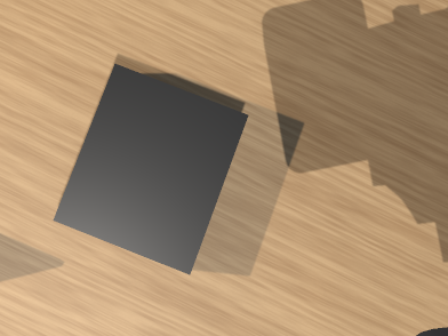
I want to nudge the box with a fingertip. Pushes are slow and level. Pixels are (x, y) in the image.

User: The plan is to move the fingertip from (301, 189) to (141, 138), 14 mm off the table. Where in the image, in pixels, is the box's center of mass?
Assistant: (149, 168)

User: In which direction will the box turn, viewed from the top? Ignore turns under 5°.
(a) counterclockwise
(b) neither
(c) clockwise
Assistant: a
